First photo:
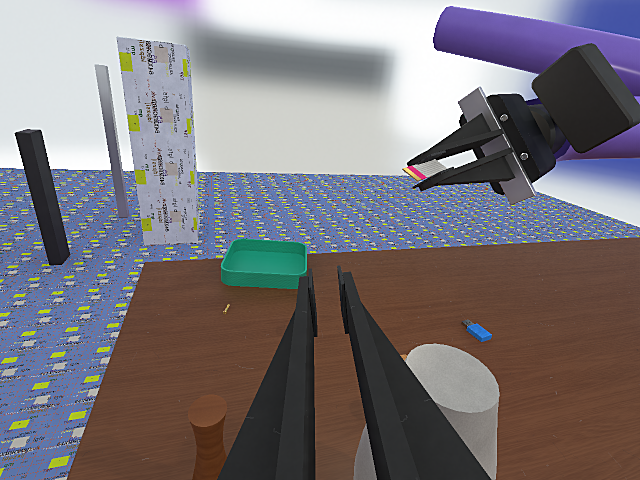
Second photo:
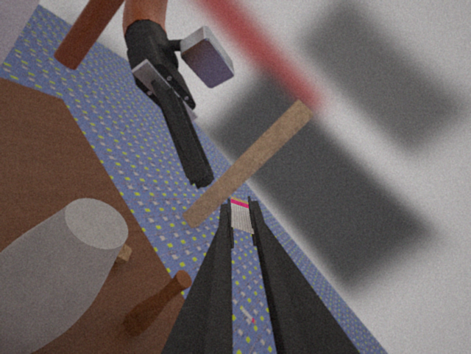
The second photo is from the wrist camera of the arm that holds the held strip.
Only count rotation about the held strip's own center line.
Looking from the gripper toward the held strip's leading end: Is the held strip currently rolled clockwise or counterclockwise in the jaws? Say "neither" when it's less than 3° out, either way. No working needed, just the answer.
clockwise

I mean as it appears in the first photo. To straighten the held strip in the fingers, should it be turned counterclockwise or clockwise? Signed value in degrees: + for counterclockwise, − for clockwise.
-26

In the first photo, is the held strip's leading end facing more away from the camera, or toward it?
toward

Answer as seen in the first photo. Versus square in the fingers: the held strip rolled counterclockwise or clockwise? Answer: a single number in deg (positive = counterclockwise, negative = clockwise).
+26
